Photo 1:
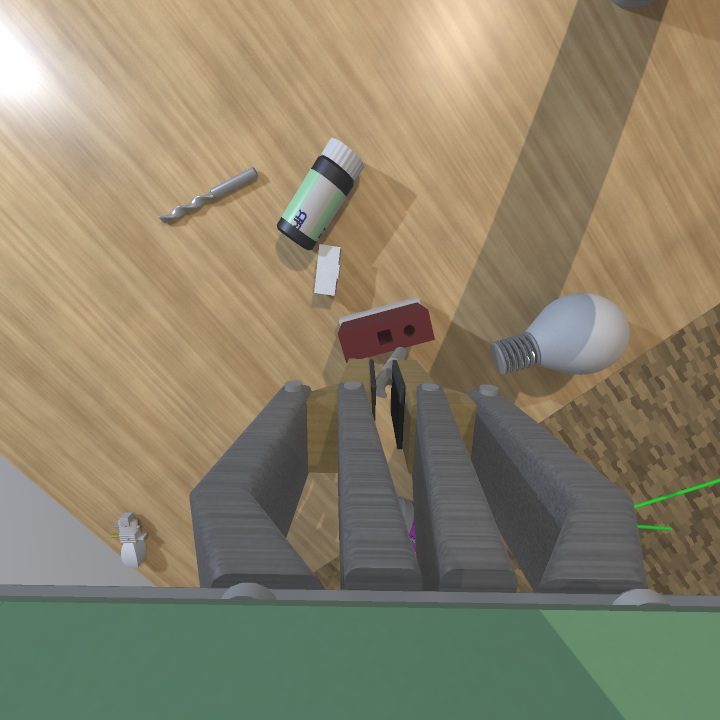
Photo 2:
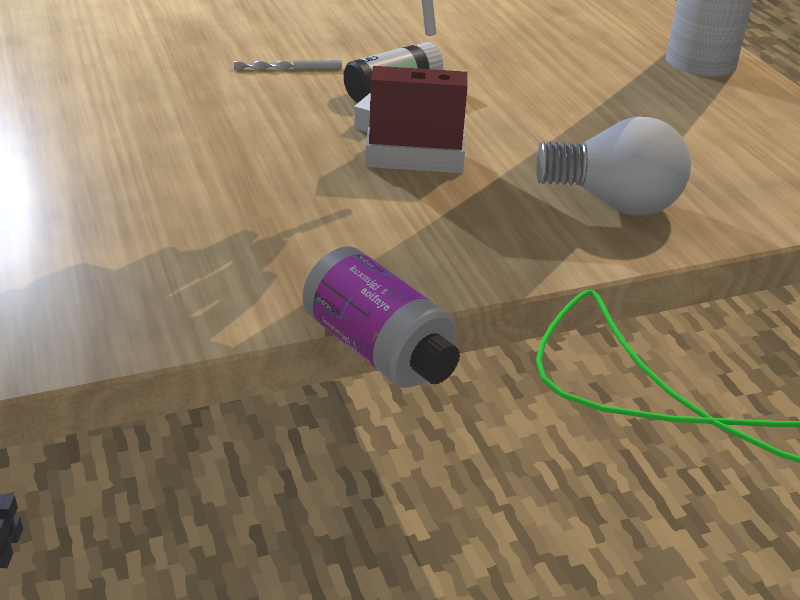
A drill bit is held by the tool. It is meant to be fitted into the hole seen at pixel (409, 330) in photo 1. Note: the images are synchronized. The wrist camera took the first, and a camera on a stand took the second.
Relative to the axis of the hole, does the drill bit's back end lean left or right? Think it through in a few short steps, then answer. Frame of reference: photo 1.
Leading end at (400,352)
50 mm back along its center line: (389,372)
If it were straight, that would be at (413,383)
The difference has a component of 24.5 px left
At about 2.46 px/mm, that's 24.5 / 2.46 = 10.0 mm
Its back end leans asin(10.0 / 50) = 12° that way, so its leading end points right
Answer: left
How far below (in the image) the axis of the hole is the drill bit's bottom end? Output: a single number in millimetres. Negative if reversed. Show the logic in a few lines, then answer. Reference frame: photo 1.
Leading end at (400,352), hole at (409,330)
Gap along the axis ≈ 28.6 mm
Pushed straight in, it lands at (395,341)
Its miss has a component of 10.5 px toward the bottom of the picture
Scale that way ≈ 1.56 px/mm
Offset = 10.5 / 1.56 = 6.7 mm
Answer: +6.7
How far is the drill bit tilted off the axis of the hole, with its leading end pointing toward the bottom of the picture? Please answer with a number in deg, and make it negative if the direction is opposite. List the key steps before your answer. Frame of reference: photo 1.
Leading end at (400,352)
50 mm back along its center line: (389,372)
If it were straight, that would be at (413,383)
The difference has a component of 9.6 px toward the top of the picture
At about 2.34 px/mm, that's 9.6 / 2.34 = 4.1 mm
Its back end leans asin(4.1 / 50) = 5° that way, so its leading end points toward the bottom of the picture
Answer: +5
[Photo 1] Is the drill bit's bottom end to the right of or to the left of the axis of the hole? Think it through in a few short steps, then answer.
Leading end at (400,352), hole at (409,330)
Gap along the axis ≈ 28.6 mm
Pushed straight in, it lands at (395,341)
Its miss has a component of 13.3 px left
Scale that way ≈ 1.59 px/mm
Offset = 13.3 / 1.59 = 8.4 mm
Answer: left
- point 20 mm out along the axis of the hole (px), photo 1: (414,337)
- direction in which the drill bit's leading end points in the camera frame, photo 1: [0.20, -0.16, 0.97]
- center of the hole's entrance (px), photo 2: (444,77)
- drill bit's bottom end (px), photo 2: (430,34)
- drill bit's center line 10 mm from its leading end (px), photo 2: (429,17)
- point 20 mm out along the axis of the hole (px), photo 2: (446,46)
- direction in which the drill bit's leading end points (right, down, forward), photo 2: [0.12, 0.87, 0.48]
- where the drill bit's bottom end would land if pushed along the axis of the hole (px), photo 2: (427,79)
